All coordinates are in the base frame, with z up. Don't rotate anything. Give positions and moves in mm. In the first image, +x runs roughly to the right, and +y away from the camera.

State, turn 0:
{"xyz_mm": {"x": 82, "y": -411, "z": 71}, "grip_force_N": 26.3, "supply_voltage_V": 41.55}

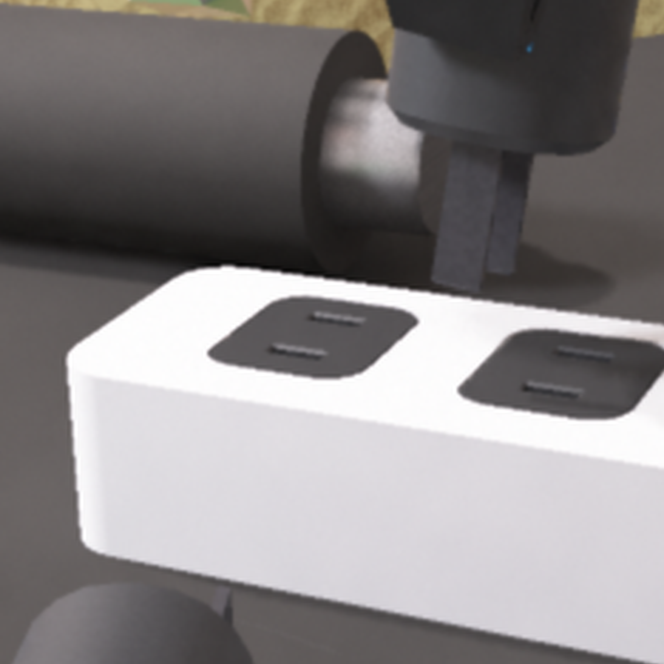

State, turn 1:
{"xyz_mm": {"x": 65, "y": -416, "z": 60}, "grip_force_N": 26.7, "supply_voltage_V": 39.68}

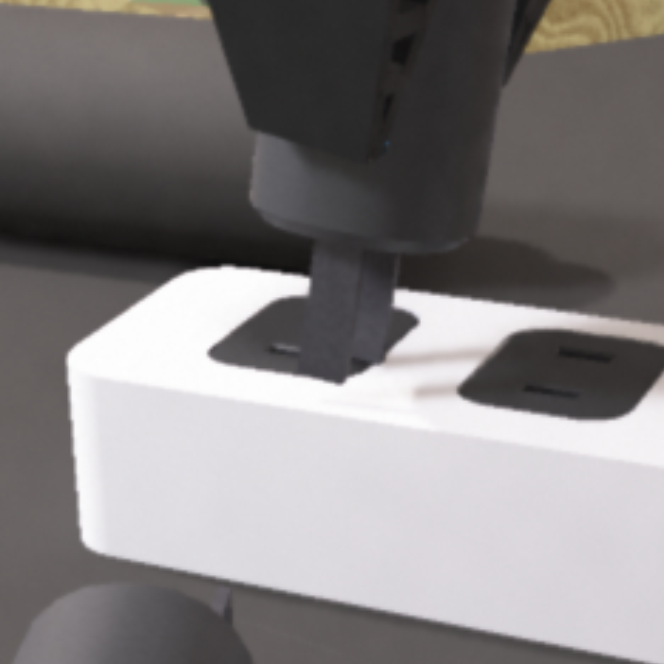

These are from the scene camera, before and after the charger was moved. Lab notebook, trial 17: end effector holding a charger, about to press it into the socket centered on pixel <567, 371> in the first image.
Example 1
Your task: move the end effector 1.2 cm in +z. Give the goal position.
{"x": 65, "y": -416, "z": 72}
